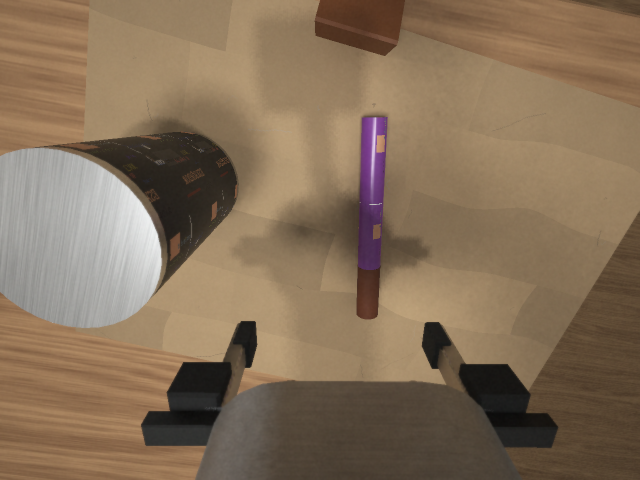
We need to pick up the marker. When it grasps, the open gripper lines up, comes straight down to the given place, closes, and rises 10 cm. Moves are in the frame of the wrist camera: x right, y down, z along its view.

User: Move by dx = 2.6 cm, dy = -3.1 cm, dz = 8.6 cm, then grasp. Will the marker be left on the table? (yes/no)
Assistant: yes

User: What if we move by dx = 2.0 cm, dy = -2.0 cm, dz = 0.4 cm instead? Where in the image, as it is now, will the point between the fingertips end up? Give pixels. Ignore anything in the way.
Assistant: (384, 287)

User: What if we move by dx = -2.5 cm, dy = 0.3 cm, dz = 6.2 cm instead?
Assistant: (294, 311)
